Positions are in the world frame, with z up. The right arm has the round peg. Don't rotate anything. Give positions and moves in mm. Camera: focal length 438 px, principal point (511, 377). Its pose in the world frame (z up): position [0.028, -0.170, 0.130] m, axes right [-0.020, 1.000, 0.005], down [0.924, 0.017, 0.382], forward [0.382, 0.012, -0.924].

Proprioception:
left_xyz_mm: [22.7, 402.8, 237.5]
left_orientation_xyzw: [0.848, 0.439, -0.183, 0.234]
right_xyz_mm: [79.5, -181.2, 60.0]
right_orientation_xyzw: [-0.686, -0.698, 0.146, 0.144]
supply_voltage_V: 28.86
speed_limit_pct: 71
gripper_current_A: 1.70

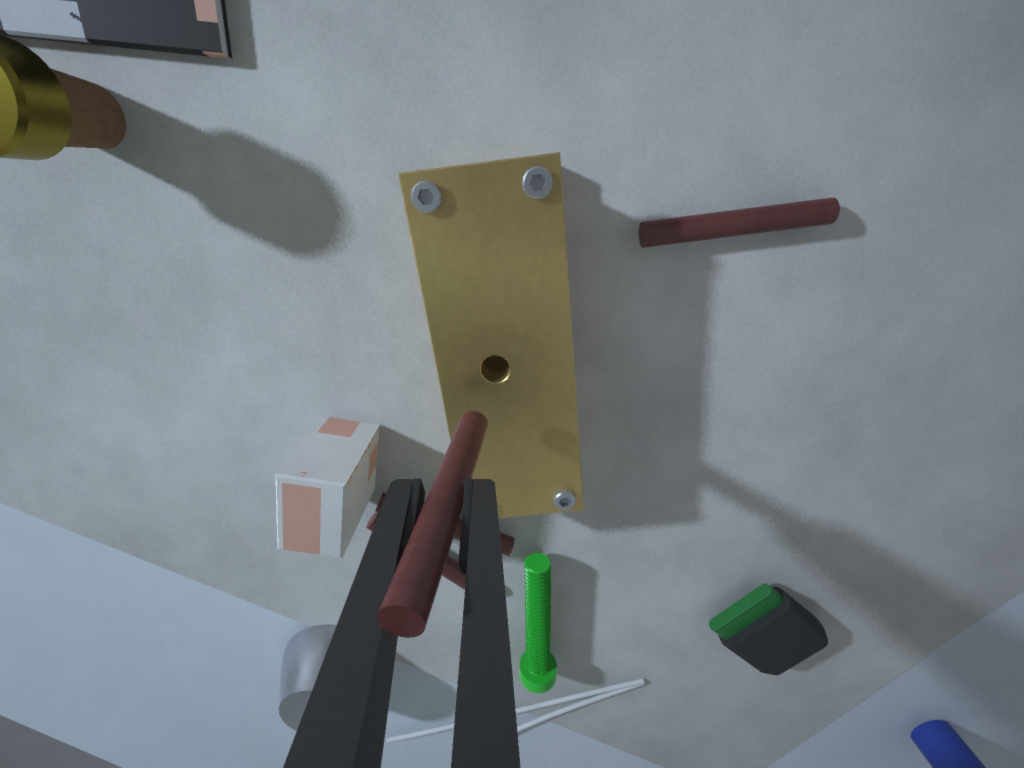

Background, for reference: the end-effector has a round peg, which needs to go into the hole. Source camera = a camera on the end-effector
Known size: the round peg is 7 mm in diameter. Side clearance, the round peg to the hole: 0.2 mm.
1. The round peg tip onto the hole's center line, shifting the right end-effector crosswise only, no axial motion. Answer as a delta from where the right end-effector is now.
[-9.7, 4.7, 0.0]
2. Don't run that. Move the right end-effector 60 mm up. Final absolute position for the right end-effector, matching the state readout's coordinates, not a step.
[79.5, -181.2, 120.0]
